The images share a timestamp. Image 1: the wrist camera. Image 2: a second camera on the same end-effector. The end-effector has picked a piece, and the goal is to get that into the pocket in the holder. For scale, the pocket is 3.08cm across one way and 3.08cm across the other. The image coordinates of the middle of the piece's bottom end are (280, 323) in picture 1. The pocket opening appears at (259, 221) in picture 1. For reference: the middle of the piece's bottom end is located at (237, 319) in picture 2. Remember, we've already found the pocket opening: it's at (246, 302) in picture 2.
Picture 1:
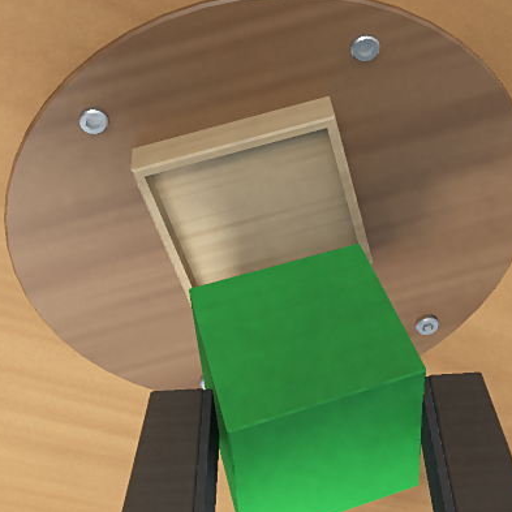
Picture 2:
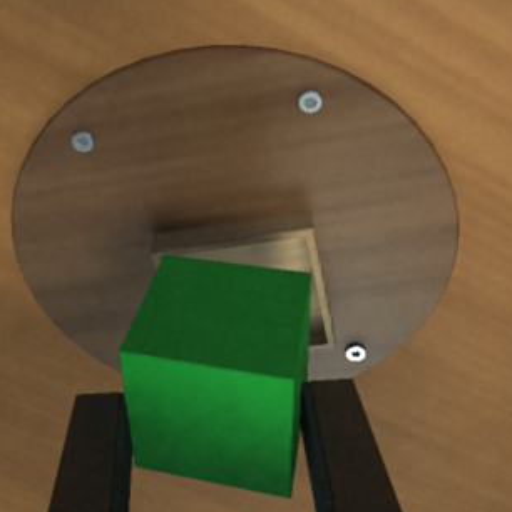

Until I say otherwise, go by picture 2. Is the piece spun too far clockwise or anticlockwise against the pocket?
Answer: clockwise
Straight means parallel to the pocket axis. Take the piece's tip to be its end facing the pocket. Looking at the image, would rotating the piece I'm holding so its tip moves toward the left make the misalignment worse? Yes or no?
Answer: No
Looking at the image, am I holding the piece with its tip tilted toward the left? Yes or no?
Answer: No
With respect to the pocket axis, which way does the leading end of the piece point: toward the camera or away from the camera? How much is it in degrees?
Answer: away, 2°
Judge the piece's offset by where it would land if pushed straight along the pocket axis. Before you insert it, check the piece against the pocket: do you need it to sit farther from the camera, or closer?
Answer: Farther
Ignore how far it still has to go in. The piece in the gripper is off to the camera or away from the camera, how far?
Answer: To the camera, 9.5 mm.
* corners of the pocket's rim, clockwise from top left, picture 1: (144, 176), (327, 127), (362, 260), (199, 304)
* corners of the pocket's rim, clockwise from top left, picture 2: (159, 257), (306, 236), (328, 344), (194, 359)
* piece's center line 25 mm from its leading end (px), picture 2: (206, 427)
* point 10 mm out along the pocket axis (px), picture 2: (246, 337)
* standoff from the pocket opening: 14.5 mm
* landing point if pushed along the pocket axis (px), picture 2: (238, 268)
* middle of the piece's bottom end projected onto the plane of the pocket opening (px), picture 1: (271, 260)
